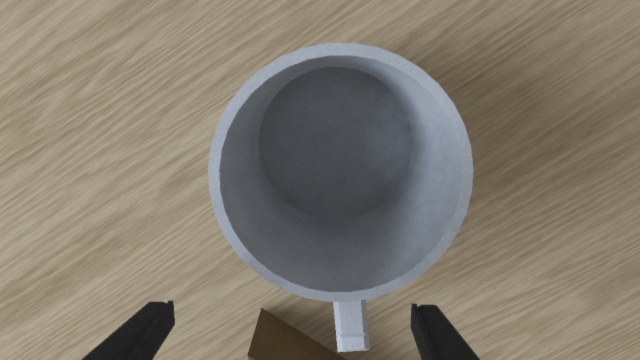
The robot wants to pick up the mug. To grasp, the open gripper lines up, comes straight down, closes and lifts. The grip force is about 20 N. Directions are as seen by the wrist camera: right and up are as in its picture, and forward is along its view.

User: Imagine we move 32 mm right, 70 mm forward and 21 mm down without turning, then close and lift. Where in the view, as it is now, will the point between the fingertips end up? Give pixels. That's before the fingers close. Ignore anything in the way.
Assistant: (371, 312)

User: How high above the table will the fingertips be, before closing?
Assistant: 32 mm

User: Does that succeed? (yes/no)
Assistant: no

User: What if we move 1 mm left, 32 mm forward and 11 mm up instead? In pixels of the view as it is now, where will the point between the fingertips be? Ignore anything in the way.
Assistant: (294, 257)

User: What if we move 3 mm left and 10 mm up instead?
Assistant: (281, 281)

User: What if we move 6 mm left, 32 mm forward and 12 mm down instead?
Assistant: (282, 319)

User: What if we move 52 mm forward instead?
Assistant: (300, 275)

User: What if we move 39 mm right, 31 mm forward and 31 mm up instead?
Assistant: (402, 204)
